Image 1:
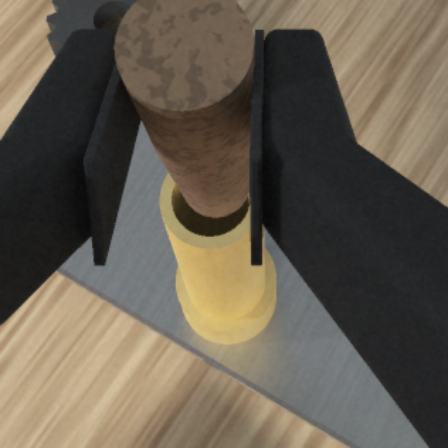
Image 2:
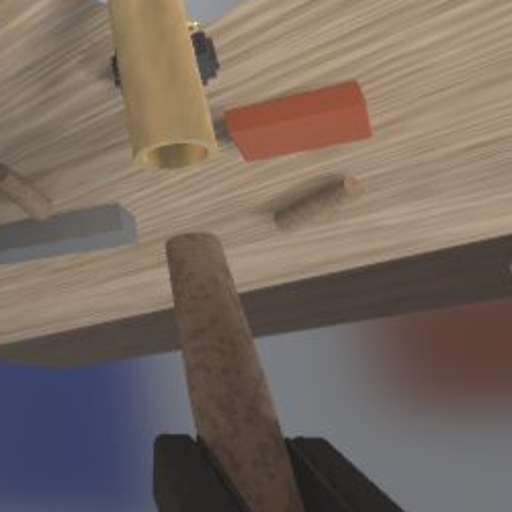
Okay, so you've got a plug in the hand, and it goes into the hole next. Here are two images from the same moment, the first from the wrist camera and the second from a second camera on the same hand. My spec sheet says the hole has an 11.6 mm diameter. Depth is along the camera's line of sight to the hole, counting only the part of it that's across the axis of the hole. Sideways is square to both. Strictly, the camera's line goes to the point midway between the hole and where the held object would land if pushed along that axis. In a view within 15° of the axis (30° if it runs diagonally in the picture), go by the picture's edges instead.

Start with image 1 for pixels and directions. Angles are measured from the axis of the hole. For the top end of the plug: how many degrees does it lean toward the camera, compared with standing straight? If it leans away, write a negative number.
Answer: +5.0°
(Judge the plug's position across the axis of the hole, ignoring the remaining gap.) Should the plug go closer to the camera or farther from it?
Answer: Farther
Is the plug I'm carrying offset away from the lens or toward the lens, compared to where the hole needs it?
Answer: It's offset toward the lens.
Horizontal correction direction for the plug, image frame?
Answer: left
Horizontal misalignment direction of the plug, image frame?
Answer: right
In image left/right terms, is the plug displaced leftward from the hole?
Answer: No
